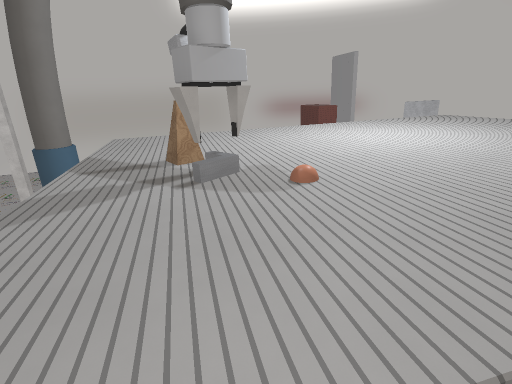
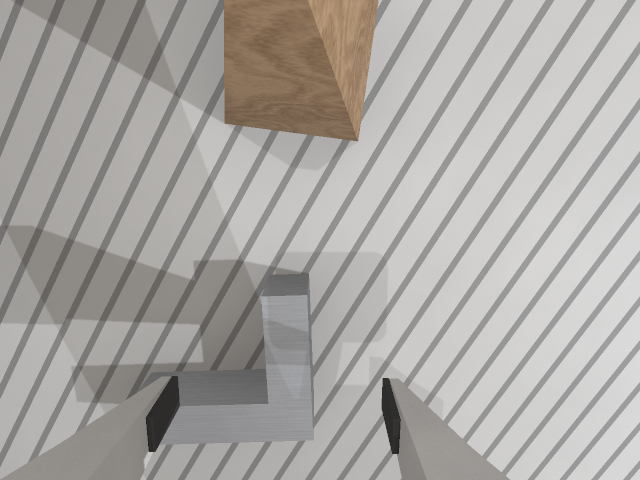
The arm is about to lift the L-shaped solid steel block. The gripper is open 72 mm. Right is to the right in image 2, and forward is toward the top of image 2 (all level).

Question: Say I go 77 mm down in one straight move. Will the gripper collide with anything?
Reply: Yes.
